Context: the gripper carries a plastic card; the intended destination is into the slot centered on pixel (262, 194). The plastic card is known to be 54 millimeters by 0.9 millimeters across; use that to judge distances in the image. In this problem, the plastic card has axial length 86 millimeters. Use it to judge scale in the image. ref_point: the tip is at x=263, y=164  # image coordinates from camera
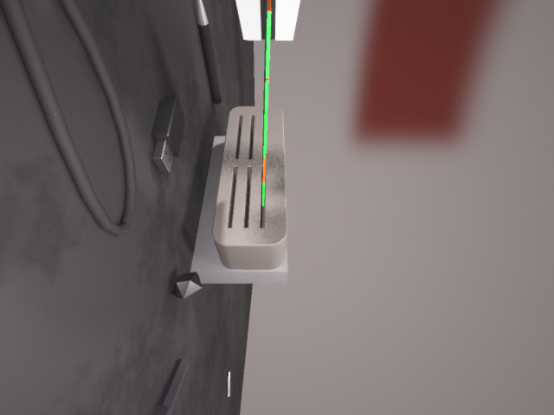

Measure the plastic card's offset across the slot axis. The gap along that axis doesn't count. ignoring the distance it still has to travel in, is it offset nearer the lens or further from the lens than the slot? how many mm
nearer the lens, 16.4 mm

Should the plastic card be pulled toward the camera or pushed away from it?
pushed

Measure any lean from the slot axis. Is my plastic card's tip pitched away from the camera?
Yes.

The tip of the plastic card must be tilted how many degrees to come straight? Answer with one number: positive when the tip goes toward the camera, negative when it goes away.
+4°

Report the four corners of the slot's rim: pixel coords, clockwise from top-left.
x=261, y=166, x=265, y=166, x=264, y=227, x=260, y=227

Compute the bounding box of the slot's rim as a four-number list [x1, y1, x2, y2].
[260, 166, 265, 227]

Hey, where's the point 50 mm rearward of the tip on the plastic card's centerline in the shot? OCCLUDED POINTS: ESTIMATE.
x=265, y=80

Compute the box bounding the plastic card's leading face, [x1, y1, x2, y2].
[262, 131, 264, 203]

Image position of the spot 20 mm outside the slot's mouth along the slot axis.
x=262, y=175

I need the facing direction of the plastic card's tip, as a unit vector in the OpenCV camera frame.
[-0.05, 0.52, 0.85]

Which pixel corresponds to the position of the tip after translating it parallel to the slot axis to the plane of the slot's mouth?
x=264, y=213

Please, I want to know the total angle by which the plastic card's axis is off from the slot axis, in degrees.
4°
